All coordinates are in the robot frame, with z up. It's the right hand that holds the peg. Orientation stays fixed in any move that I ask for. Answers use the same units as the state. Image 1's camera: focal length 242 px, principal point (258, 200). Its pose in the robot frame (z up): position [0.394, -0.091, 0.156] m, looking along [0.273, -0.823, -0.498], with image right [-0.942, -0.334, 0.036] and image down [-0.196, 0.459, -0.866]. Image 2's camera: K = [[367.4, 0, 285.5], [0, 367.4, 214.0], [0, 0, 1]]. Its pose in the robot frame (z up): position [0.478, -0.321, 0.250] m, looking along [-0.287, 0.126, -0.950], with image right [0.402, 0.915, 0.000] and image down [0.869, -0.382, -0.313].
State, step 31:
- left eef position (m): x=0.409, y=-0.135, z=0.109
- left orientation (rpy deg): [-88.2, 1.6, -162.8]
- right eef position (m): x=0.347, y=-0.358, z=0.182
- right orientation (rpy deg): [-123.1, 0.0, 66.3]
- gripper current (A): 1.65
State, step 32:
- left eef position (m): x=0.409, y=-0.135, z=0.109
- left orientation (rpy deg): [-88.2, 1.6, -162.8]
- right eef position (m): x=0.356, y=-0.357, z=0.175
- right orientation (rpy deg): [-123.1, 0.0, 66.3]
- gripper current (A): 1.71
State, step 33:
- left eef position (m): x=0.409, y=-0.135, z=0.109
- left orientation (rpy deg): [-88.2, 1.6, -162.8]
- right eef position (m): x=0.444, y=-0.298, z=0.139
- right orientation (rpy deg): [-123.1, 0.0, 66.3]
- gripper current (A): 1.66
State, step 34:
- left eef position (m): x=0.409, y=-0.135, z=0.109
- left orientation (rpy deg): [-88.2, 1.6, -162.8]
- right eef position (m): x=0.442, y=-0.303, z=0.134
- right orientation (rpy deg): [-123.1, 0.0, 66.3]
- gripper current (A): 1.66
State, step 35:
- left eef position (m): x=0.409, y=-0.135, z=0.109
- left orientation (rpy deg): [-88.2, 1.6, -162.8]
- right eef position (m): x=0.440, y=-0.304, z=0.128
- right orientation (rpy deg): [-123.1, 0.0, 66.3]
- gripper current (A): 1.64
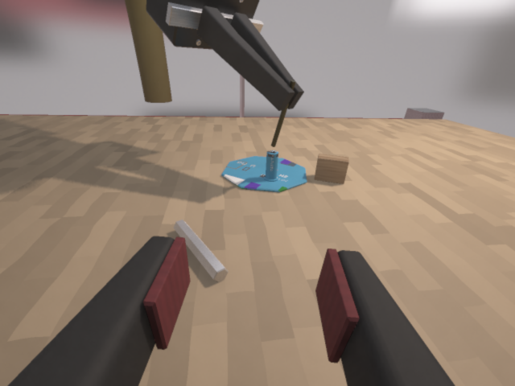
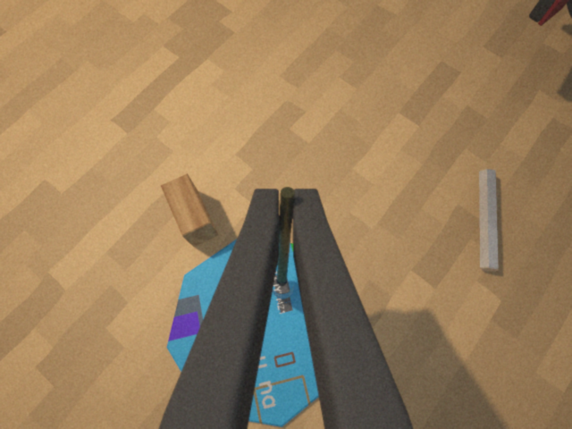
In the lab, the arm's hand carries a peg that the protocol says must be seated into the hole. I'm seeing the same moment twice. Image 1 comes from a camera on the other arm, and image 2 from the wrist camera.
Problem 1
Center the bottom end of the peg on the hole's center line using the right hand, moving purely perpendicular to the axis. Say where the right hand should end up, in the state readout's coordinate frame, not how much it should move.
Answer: x=0.440, y=-0.304, z=0.128
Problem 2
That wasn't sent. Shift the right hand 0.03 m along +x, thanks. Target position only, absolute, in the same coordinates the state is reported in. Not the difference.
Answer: x=0.470, y=-0.304, z=0.128
